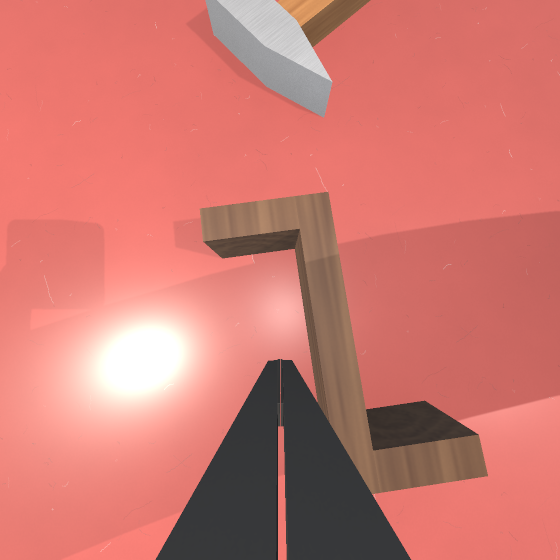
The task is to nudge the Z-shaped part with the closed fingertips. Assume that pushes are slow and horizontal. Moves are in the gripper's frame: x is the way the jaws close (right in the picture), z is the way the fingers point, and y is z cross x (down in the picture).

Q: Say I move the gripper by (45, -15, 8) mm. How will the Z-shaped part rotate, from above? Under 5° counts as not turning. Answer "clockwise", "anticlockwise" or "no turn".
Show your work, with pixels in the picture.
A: The push goes from (280, 368) to (386, 325).
In the picture, it goes mostly right.
The center of mass is at (326, 329). Projected to the push's height, it's at (330, 331).
The push's line passes below the center of mass.
Pushing right, below the center of mass, turns it counterclockwise.
Answer: anticlockwise
